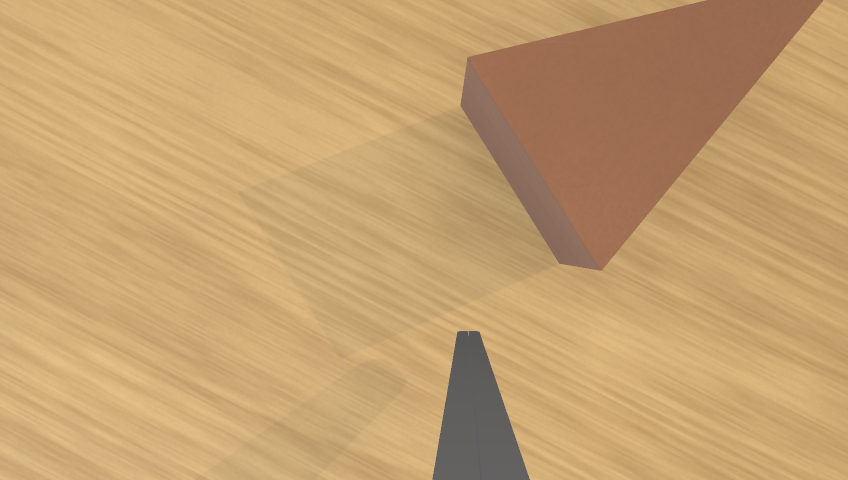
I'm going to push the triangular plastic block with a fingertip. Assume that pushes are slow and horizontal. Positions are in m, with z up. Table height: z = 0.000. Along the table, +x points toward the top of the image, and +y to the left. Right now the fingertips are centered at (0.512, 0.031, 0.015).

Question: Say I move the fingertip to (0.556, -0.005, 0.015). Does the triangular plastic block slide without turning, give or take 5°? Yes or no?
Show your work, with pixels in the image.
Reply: The push goes from (467, 345) to (627, 150).
In the image, it goes mostly up.
The center of mass is at (609, 120). Projected to the push's height, it's at (602, 125).
The push's line passes right of the center of mass.
Pushing up, right of the center of mass, turns it counterclockwise.
Answer: No

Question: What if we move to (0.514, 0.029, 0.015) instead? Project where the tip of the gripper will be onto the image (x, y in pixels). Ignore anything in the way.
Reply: (478, 335)

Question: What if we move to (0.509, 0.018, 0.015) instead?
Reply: (525, 357)
